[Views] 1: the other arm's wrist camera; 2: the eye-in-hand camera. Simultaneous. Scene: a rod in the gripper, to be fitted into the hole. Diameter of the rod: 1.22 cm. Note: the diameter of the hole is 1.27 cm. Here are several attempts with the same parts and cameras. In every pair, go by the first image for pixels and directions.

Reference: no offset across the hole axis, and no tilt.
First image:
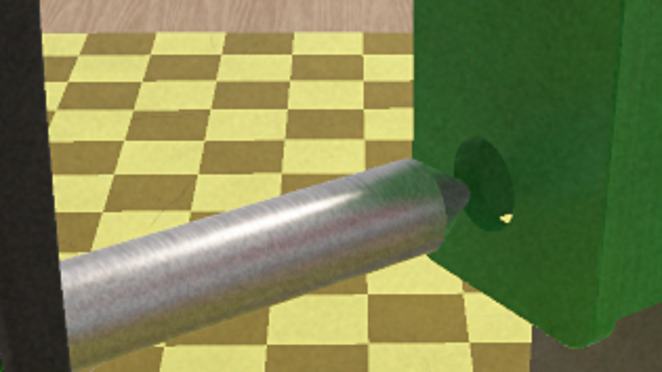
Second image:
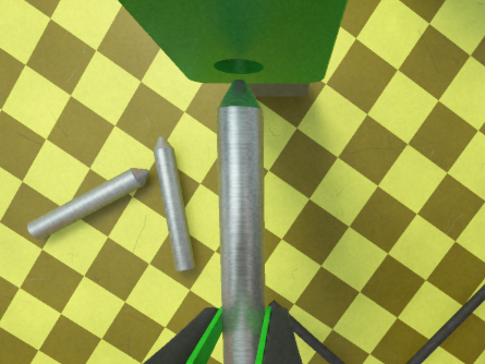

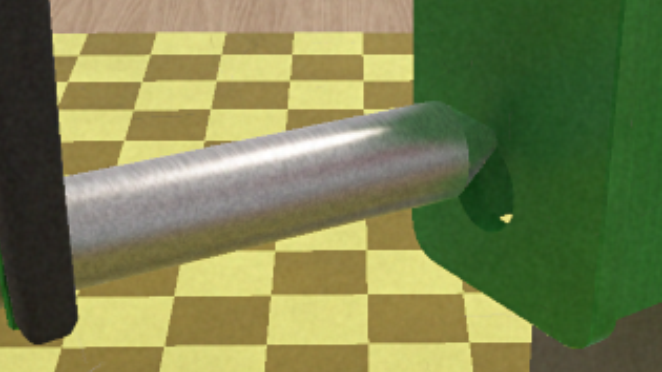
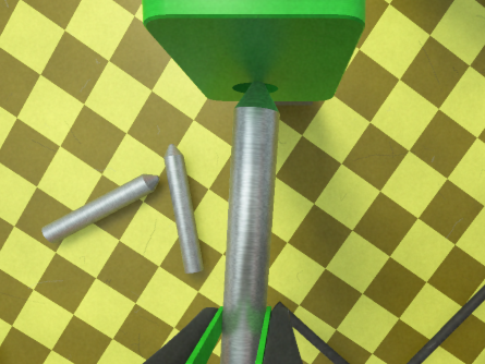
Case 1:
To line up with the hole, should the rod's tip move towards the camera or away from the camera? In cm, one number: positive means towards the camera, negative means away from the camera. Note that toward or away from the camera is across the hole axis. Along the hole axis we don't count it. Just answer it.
-0.46
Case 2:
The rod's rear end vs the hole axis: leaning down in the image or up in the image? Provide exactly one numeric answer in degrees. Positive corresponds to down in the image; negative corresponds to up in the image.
-3
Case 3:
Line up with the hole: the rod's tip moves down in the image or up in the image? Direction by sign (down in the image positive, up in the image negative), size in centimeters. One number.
0.53
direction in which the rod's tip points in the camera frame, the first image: [0.84, -0.30, 0.45]
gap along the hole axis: 0.03 cm
